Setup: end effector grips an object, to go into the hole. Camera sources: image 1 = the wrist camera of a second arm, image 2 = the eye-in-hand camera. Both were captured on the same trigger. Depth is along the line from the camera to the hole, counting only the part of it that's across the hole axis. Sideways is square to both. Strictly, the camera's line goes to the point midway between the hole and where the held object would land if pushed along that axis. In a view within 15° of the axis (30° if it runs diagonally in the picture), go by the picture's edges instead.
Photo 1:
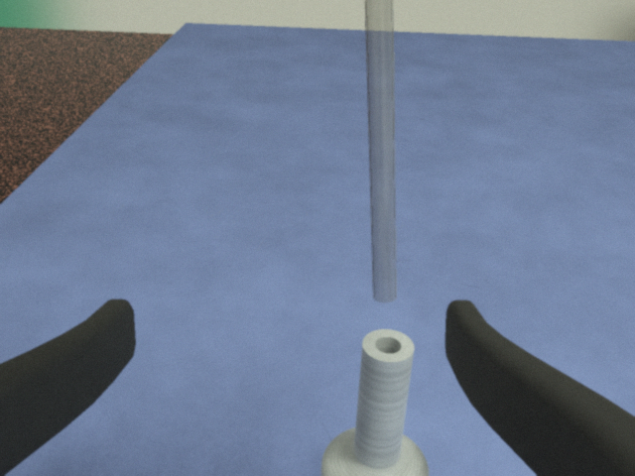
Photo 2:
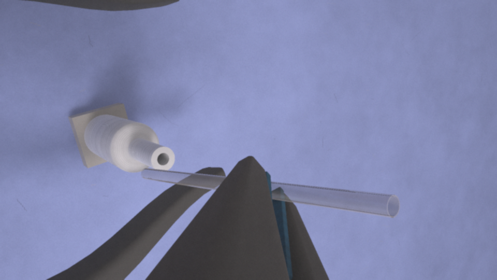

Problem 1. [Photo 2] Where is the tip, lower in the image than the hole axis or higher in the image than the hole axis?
lower

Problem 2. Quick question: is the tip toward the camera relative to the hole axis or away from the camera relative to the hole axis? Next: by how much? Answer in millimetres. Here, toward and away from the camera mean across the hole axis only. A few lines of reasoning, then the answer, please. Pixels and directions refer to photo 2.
Photo 2: tip at (146, 173), hole at (163, 159)
Photo 1: tip at (384, 297), hole at (388, 345)
Let g be the gap along the axis, d the offset away from photo 2's camera, and s the offset downward in photo 2
s ≈ 7.9 mm
In photo 2 it looks -3.5 mm out along the axis: 0.41 g + 0.91 d - 0.05 s = -3.5
In photo 1 it looks 8.0 mm out along the axis: 0.78 g + 0.51 d - 0.36 s = 8.0
Solving: g = 22.9 mm, d = -13.7 mm
So: 13.7 mm toward

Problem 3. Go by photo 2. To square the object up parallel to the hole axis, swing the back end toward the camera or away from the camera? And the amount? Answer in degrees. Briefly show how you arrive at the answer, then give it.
If it were straight, the object would be seen about 23° from end-on
It's seen about 25° from end-on
Its back end leans 25 - 23 = 2° away from the camera, so its tip points toward the camera
So: 2° toward

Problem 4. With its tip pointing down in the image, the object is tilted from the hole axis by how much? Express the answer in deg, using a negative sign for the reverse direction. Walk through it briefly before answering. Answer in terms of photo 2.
Tip at (146, 173)
50 mm back along its center line: (225, 184)
If it were straight, that would be at (211, 208)
The difference has a component of 28.0 px up in the image
At about 3.72 px/mm, that's 28.0 / 3.72 = 7.5 mm
Its back end leans asin(7.5 / 50) = 9° that way, so its tip points down in the image
So: 9
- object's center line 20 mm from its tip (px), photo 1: (382, 185)
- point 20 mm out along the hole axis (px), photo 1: (396, 263)
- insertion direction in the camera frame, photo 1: [-0.03, 0.87, 0.50]
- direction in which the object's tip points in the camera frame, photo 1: [0.06, 0.92, 0.38]
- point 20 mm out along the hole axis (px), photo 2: (182, 167)
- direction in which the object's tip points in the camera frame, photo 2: [-0.62, 0.00, 0.78]
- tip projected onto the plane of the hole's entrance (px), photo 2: (127, 163)
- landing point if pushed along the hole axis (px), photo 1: (374, 396)

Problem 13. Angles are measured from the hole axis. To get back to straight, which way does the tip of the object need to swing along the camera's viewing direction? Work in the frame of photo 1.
Away from the camera

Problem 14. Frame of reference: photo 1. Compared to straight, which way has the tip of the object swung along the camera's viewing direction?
Toward the camera

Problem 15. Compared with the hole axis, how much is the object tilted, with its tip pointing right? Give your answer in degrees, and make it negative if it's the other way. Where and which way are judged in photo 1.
6

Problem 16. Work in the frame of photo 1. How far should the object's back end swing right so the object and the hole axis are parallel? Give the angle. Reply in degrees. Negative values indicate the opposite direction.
6
